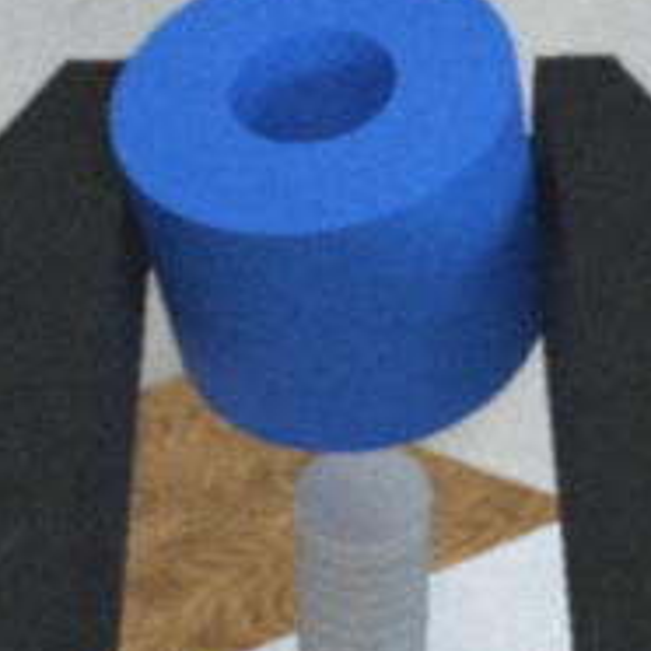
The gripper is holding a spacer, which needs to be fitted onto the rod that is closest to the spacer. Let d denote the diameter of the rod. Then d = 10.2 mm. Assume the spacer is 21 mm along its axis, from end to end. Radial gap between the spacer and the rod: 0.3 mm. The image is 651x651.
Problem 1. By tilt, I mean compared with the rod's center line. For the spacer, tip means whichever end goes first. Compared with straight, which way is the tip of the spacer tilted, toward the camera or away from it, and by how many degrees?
Away from the camera, 6°
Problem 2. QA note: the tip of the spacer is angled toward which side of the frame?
Right
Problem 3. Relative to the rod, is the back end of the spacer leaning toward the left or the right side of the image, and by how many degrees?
Toward the left side, 8 degrees
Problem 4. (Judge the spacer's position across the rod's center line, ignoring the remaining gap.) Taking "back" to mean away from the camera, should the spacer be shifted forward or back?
forward
